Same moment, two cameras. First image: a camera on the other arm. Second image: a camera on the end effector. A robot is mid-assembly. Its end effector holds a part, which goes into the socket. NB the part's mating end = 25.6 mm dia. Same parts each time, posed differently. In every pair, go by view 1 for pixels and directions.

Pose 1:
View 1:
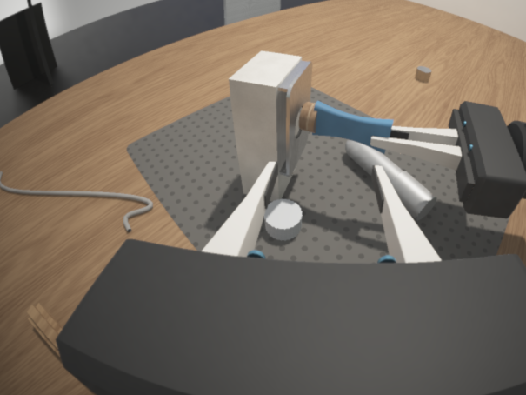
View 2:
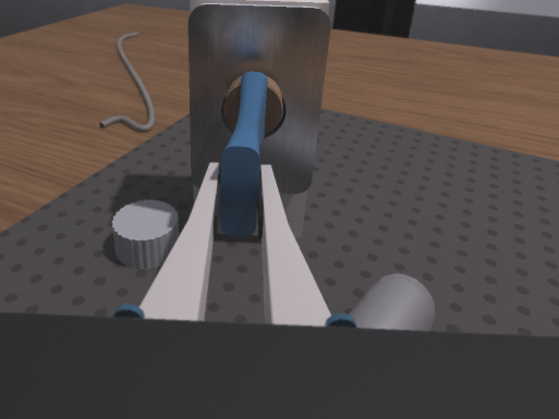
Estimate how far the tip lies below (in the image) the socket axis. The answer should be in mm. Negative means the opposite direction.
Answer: -7
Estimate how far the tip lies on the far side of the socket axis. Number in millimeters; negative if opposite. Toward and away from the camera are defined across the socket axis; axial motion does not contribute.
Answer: -5
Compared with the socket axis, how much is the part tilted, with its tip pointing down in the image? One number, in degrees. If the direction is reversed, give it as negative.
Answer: -2.5
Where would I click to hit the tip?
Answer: x=303, y=115
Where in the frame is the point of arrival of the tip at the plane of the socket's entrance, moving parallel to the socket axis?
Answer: x=300, y=114
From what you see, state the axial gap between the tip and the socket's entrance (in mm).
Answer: 3 mm

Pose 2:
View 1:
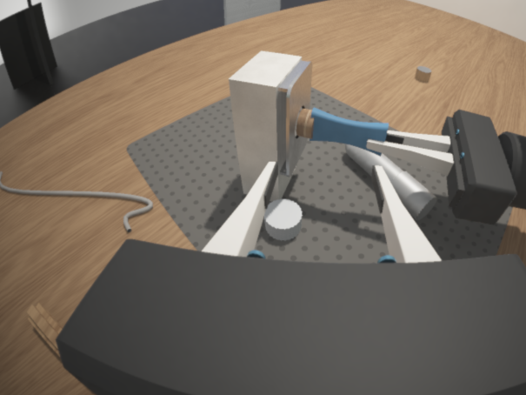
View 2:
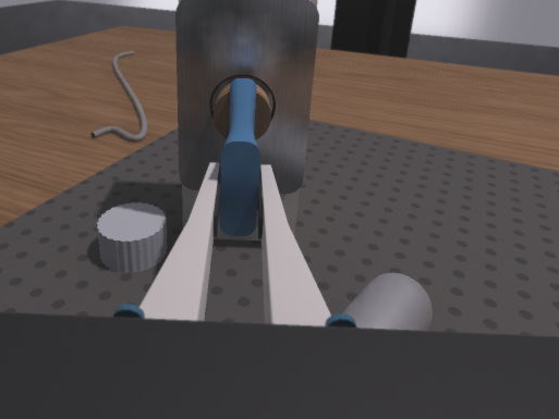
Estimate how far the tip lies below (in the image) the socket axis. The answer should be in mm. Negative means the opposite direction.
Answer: 0
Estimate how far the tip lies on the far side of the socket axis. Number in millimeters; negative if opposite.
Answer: 0
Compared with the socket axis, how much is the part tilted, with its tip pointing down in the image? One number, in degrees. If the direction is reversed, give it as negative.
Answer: 0.0
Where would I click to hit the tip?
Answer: x=300, y=122
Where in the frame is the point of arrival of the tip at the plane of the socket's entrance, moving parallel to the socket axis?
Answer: x=300, y=122
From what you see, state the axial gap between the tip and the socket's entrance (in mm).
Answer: 0 mm

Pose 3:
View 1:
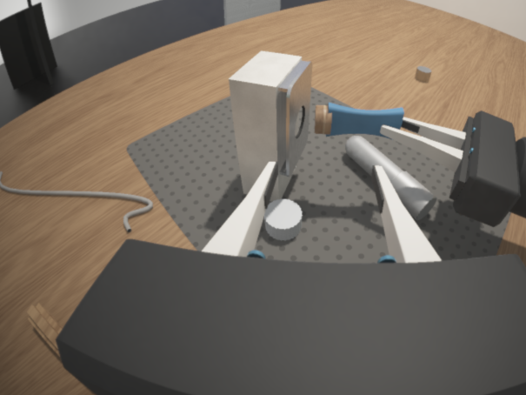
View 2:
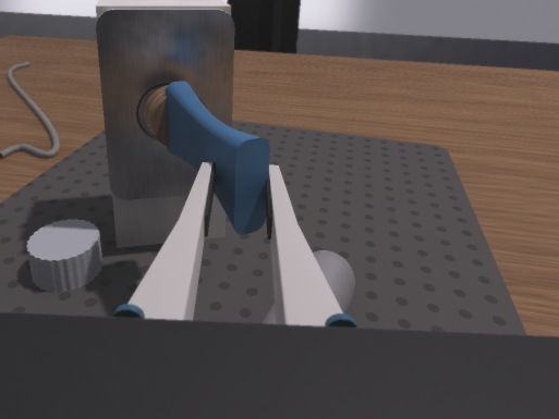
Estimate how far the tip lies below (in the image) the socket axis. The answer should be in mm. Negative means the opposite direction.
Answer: -5
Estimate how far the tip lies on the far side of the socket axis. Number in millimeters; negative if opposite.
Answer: -4
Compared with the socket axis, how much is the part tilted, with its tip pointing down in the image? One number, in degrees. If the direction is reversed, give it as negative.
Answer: 8.8
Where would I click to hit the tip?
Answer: x=315, y=119
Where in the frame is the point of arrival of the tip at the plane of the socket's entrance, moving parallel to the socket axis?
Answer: x=300, y=116
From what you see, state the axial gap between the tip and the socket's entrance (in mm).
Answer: 14 mm

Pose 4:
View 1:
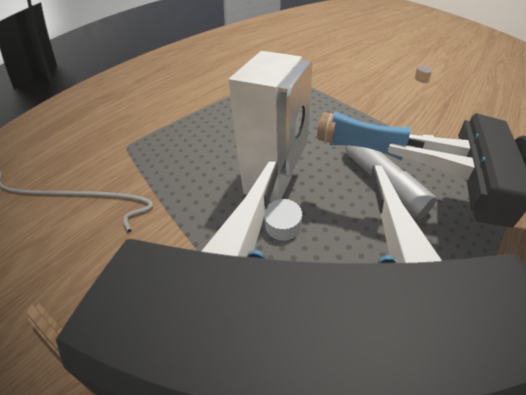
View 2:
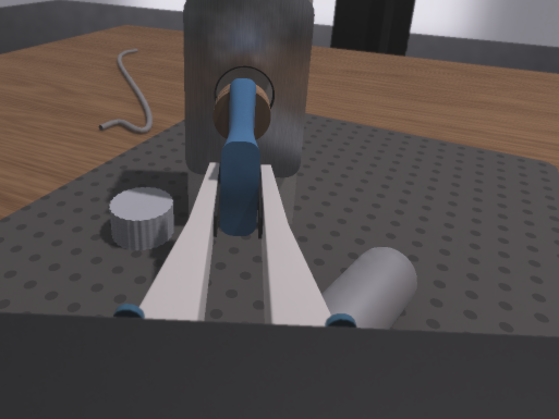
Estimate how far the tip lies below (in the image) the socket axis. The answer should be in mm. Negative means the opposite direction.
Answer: 0
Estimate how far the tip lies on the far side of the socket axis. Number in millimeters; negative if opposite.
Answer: -1
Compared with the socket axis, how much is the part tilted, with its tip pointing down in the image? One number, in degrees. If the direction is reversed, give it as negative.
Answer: 0.1
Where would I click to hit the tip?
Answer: x=320, y=126
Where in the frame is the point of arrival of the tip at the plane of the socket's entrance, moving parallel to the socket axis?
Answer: x=300, y=121
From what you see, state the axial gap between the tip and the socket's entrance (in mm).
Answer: 19 mm

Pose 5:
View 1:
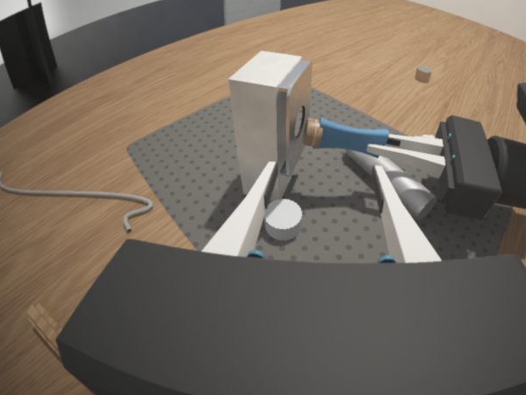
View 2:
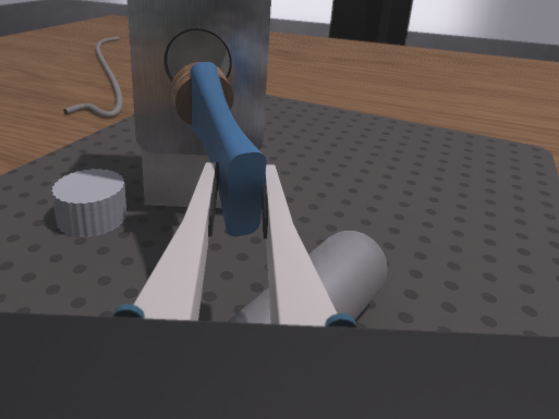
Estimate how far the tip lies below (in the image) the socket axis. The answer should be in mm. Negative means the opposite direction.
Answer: 7
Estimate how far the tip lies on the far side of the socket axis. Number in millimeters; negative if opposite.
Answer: 7
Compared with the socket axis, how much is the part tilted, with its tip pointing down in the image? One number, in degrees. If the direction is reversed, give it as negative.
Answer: 2.6
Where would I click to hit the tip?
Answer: x=305, y=131
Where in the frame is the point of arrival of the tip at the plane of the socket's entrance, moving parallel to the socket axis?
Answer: x=300, y=130
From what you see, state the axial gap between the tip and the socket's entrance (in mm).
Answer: 5 mm
